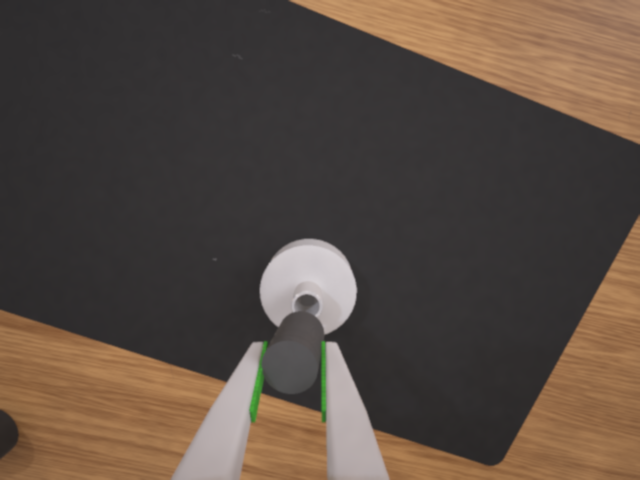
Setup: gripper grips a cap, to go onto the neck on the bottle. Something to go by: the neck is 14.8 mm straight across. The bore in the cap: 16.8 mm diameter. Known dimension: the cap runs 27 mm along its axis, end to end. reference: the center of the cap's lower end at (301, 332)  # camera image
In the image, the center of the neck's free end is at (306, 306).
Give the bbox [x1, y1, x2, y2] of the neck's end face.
[291, 291, 322, 321]
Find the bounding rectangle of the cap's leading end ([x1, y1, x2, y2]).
[279, 310, 324, 354]
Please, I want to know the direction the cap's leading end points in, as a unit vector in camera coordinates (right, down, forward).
[0.10, -0.15, 0.98]
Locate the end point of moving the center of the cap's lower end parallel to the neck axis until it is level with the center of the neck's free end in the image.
(303, 318)
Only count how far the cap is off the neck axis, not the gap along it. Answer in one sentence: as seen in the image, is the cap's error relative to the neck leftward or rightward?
Its error is leftward.
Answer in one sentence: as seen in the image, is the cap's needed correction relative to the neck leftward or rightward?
Its needed correction is rightward.
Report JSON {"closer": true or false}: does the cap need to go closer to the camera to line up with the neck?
{"closer": true}
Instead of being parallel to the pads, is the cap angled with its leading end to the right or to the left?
right
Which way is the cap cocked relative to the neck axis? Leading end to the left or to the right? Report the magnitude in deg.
right, 6°
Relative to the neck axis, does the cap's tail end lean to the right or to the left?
left
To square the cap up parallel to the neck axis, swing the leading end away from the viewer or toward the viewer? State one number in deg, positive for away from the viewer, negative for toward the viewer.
-1
